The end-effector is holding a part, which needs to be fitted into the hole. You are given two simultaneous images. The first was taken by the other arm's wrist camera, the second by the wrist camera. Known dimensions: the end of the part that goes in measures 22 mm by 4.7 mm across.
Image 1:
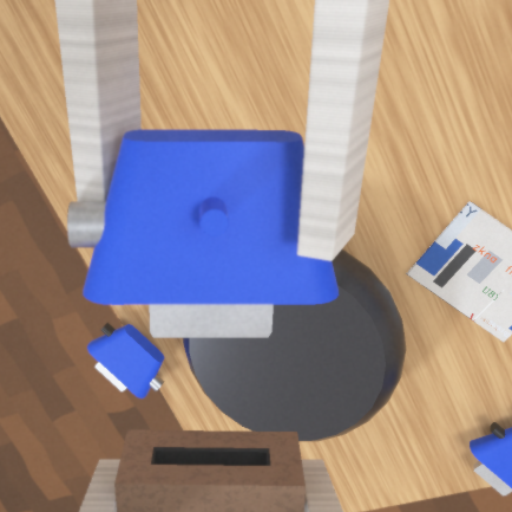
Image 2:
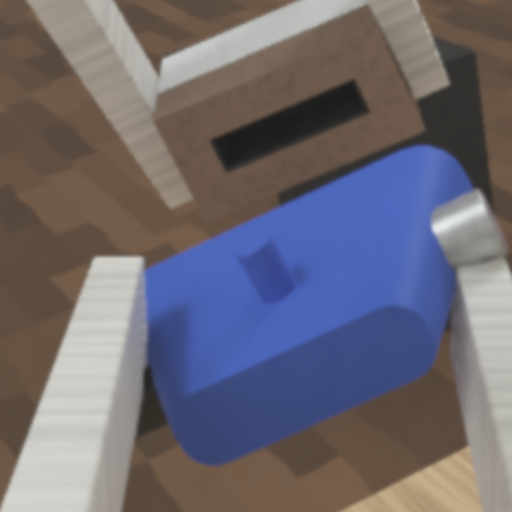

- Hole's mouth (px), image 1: (211, 456)
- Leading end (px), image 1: (210, 331)
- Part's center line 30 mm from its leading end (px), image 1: (212, 171)
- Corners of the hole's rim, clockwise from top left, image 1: (156, 448), (266, 449), (267, 464), (153, 463)
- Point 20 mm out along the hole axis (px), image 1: (210, 366)
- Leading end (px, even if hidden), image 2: (299, 222)
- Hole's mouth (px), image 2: (289, 126)
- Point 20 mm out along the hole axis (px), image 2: (294, 190)
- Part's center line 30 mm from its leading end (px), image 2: (301, 354)
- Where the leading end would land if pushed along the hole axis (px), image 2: (293, 132)
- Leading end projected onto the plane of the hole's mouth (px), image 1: (211, 452)
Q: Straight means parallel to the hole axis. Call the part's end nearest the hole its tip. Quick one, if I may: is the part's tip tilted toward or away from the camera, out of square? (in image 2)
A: Away
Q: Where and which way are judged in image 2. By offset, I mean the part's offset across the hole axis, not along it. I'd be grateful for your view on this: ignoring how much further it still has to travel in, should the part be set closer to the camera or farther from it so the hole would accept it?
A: closer
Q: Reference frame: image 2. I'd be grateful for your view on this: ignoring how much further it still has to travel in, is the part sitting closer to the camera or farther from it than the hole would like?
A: farther
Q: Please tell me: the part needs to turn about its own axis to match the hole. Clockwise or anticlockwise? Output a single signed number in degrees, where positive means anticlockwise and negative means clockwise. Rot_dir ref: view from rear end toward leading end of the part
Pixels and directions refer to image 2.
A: -3
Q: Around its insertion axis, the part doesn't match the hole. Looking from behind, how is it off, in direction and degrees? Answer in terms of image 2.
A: Counter-clockwise by 3°
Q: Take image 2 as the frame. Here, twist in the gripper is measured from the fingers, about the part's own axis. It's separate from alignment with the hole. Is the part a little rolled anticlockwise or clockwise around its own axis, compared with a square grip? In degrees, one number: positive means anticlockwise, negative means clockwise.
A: +26
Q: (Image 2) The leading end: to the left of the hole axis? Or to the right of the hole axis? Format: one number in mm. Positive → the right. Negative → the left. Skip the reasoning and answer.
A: +0.4
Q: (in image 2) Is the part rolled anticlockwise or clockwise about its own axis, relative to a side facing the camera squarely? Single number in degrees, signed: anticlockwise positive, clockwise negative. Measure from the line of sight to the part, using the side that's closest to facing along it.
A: +26
